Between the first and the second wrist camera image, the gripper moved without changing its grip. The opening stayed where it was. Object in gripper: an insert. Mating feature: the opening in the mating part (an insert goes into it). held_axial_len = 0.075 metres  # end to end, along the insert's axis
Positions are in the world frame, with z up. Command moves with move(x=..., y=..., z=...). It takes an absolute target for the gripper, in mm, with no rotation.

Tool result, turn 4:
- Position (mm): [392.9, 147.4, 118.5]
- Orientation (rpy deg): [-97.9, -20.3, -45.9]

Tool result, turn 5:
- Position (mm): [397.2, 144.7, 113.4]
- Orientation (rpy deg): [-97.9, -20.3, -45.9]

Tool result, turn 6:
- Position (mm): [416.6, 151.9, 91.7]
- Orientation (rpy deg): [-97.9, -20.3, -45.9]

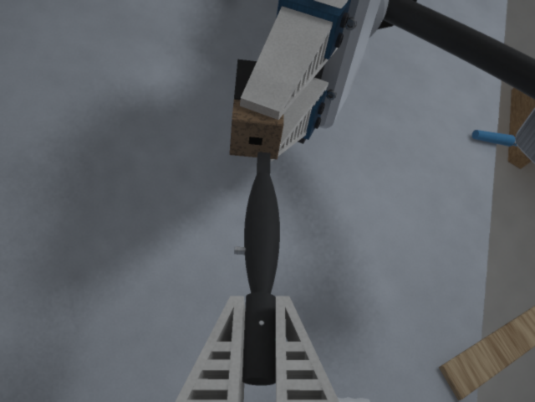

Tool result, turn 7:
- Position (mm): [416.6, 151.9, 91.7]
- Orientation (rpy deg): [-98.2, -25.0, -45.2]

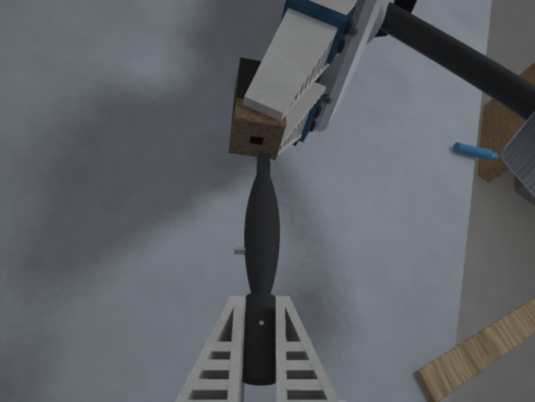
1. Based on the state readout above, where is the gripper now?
[416.6, 151.9, 91.7]

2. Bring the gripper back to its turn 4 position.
move(x=392.9, y=147.4, z=118.5)

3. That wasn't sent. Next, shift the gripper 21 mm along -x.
move(x=395.6, y=151.9, z=91.7)
